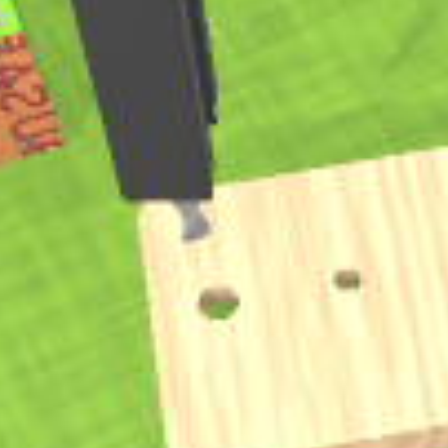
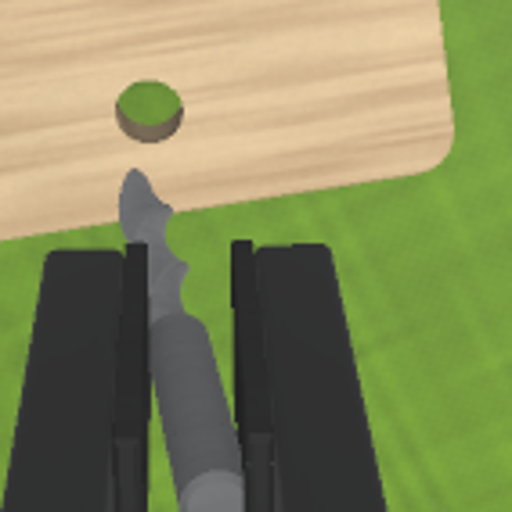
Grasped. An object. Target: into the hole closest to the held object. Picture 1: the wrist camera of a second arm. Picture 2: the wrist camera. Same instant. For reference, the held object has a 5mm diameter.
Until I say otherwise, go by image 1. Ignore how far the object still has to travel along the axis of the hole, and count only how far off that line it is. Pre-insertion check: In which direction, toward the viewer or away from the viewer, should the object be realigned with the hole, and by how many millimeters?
Toward the viewer, 1 mm

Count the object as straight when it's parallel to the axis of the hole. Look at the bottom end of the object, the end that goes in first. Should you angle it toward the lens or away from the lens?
toward

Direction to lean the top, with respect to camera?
Away from the camera.

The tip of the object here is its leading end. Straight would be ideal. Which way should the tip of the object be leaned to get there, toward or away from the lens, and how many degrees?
Toward the lens, 6°
